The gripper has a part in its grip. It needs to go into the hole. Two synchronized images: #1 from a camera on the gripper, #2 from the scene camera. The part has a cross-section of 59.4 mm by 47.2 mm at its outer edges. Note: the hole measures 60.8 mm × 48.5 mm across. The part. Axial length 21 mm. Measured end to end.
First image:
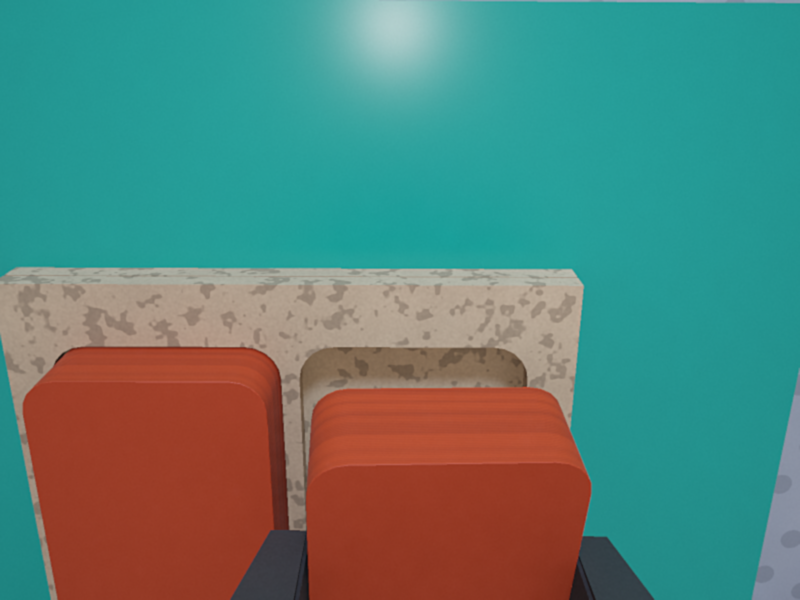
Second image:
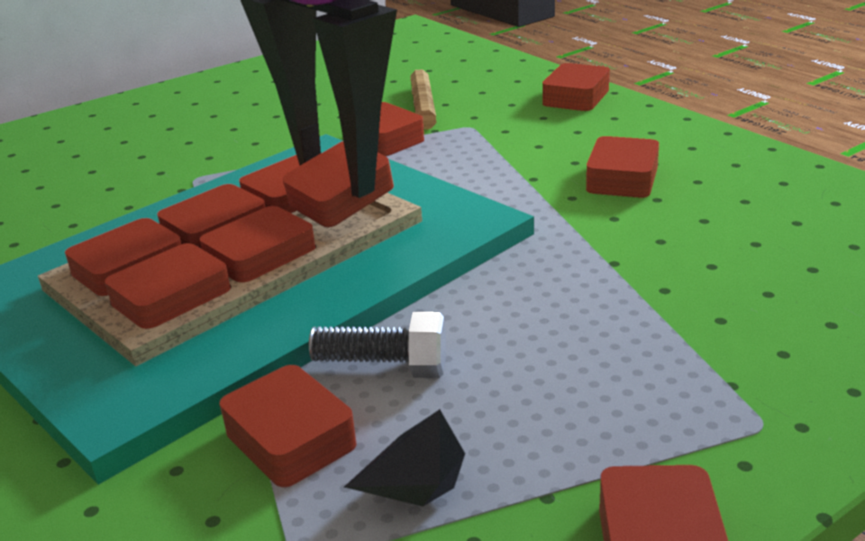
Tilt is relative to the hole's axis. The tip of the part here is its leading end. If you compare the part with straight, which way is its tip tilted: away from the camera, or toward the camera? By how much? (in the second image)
Away from the camera, 8 degrees
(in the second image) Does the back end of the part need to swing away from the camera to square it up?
Yes
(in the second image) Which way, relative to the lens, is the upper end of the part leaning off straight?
Toward the lens
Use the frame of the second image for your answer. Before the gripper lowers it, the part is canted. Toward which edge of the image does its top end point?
Left
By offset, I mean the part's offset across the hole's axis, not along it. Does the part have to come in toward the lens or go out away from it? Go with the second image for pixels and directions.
out
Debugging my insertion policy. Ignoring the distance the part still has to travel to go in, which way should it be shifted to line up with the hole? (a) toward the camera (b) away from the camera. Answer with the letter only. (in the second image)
b
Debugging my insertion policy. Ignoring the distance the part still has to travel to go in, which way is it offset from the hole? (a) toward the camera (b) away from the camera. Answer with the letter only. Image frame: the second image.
a
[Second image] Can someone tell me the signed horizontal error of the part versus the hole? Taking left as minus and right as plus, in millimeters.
+3.6 mm
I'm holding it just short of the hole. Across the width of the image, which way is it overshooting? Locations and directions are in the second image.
To the right.
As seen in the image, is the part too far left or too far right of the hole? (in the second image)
Too far right
